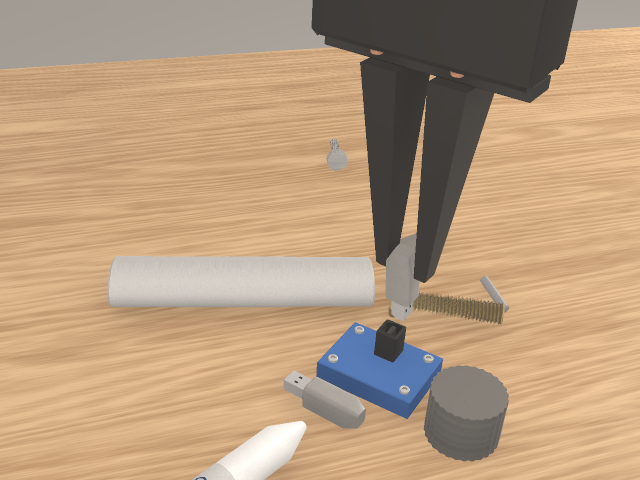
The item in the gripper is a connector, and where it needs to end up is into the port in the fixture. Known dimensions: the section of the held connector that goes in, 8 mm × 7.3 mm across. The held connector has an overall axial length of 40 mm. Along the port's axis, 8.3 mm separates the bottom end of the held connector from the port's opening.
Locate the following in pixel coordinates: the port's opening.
(391, 328)
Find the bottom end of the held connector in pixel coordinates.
(401, 313)
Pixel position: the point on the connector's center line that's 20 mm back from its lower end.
(402, 283)
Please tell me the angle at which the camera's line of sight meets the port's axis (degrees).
51
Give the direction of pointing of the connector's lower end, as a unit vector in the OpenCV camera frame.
[0.04, 0.74, 0.68]
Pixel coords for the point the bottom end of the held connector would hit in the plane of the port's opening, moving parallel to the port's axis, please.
(399, 327)
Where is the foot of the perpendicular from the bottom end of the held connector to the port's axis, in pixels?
(393, 314)
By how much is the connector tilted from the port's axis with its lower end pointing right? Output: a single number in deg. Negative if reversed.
3
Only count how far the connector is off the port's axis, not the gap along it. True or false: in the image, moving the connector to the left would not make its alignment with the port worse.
True
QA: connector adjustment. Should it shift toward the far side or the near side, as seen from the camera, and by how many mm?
Near side, 1.9 mm
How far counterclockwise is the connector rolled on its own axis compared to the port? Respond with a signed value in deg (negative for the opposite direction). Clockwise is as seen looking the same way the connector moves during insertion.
-4
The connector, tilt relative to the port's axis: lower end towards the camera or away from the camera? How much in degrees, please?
10° away
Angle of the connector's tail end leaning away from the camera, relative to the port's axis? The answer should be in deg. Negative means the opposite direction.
-10
